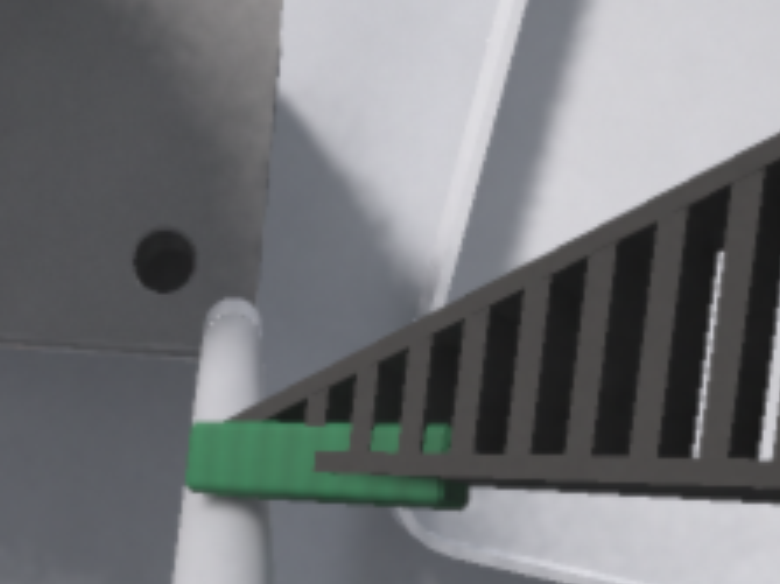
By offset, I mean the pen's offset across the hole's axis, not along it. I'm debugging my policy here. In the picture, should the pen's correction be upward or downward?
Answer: Upward
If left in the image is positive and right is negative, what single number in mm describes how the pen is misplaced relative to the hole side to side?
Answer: -12.0 mm
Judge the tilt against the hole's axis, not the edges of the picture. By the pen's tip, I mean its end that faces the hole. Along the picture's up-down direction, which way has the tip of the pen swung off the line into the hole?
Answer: Upward
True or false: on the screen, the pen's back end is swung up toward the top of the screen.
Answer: False
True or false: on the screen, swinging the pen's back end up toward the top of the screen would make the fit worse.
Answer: False
